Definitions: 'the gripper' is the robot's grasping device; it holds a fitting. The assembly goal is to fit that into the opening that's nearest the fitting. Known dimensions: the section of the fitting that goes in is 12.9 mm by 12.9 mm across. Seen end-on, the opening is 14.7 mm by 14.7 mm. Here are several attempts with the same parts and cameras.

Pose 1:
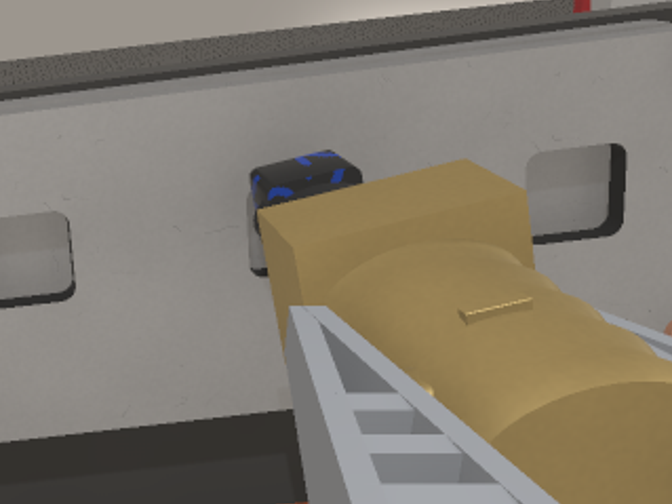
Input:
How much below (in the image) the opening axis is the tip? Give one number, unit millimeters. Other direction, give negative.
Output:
-5.2
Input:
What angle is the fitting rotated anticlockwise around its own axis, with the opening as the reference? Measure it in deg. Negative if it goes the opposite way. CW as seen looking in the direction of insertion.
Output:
8
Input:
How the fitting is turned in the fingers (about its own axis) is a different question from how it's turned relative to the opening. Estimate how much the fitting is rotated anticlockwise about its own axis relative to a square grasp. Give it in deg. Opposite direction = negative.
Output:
15
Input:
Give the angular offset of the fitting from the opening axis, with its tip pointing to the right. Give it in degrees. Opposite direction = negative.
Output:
0

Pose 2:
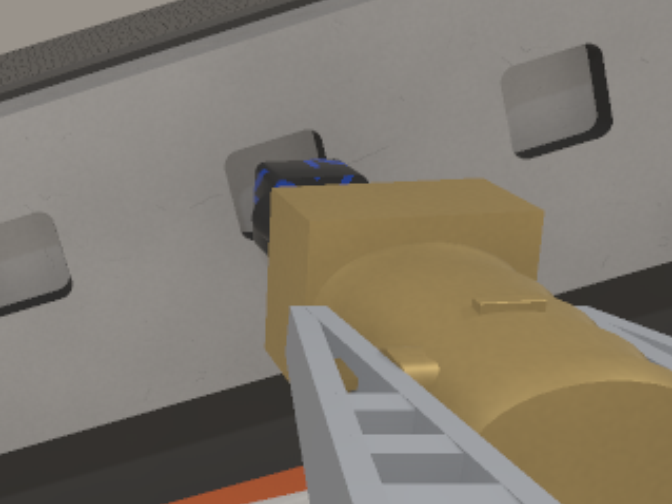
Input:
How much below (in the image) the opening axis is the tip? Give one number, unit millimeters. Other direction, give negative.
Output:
1.7
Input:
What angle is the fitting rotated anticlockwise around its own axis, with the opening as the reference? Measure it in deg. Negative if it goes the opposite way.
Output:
-15
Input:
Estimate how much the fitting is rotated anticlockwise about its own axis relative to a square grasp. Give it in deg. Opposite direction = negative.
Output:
3
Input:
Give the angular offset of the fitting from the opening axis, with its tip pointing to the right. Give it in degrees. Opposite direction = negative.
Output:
0
